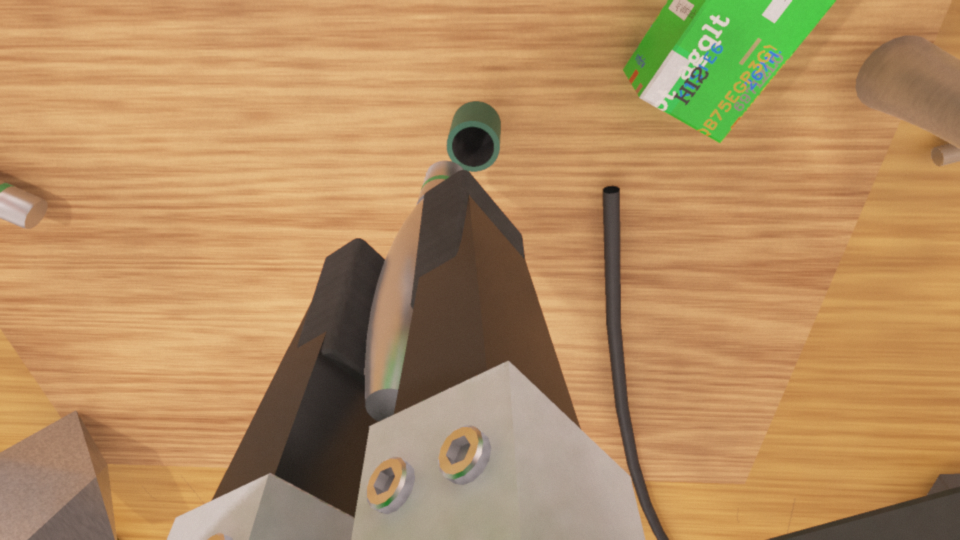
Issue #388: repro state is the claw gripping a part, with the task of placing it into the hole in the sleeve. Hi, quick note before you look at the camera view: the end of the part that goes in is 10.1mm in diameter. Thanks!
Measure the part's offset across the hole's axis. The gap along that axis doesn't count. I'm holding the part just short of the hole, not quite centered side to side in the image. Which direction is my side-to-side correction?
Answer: Rightward.
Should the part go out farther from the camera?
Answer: No
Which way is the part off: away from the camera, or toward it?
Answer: away
